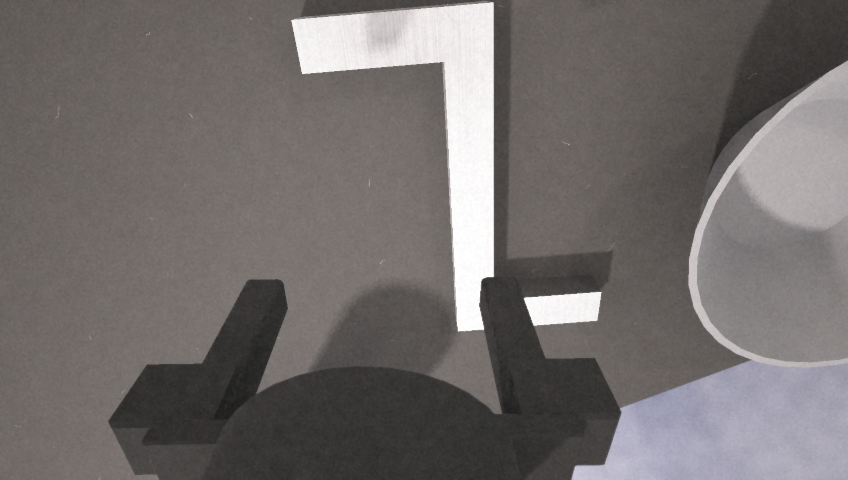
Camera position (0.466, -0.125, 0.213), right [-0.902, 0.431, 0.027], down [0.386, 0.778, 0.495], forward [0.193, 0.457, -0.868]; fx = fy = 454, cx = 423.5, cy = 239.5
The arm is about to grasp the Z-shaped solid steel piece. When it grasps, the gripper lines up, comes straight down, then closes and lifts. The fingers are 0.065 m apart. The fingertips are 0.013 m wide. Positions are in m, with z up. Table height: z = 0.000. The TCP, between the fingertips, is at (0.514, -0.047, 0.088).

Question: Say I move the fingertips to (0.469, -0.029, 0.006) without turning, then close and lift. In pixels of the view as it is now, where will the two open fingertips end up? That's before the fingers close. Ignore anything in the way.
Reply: (424, 185) and (555, 185)

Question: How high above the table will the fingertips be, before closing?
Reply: 0.006 m

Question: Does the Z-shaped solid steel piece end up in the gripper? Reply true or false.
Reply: true

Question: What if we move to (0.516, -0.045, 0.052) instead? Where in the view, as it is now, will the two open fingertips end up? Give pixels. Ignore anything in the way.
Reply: (306, 244) and (465, 243)

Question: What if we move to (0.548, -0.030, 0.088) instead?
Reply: (235, 360) and (411, 357)
